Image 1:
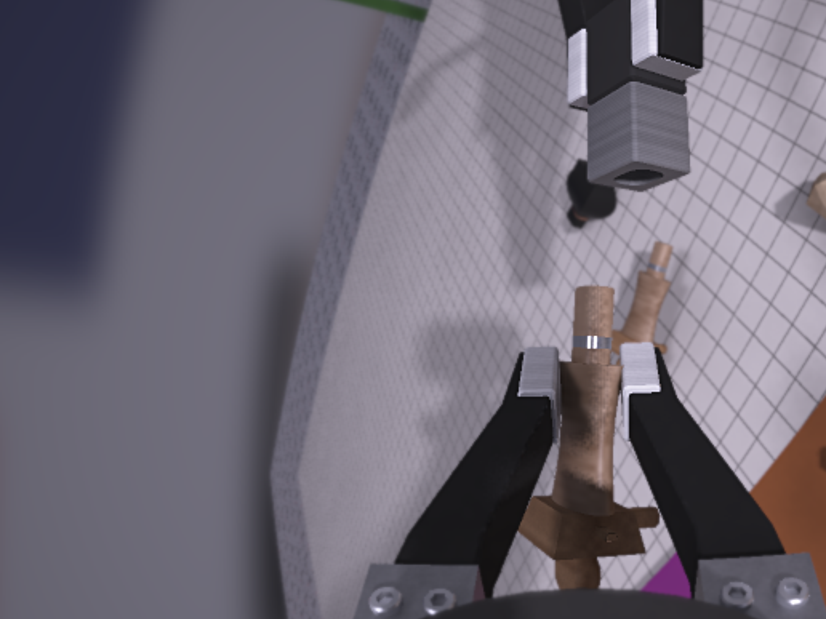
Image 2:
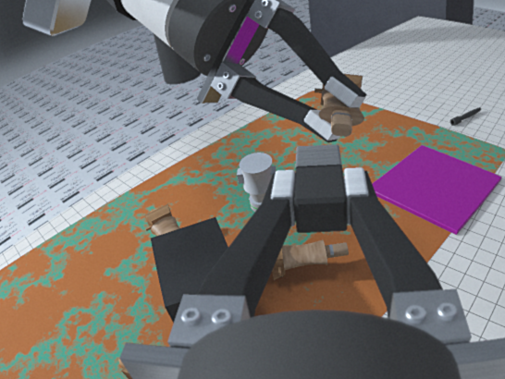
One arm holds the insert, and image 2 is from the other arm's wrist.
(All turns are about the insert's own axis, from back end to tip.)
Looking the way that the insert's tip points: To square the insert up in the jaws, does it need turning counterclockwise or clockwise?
counterclockwise
